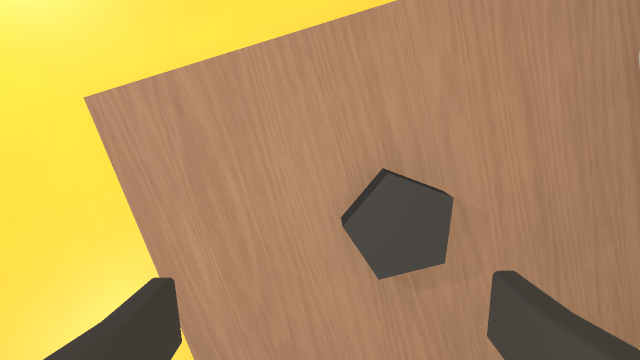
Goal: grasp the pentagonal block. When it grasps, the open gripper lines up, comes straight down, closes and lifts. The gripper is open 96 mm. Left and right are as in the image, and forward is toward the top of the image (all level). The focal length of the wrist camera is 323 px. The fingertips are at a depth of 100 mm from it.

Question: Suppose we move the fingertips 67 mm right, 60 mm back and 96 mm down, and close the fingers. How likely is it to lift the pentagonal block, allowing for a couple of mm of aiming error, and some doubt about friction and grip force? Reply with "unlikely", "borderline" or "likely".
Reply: unlikely

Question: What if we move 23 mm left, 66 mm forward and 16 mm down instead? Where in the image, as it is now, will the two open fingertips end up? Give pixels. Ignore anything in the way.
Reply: [109, 96] and [412, 88]

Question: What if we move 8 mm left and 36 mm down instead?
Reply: [195, 260] and [425, 255]

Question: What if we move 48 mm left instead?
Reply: [23, 311] and [332, 305]

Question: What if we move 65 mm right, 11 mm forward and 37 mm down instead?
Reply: [370, 234] and [604, 229]
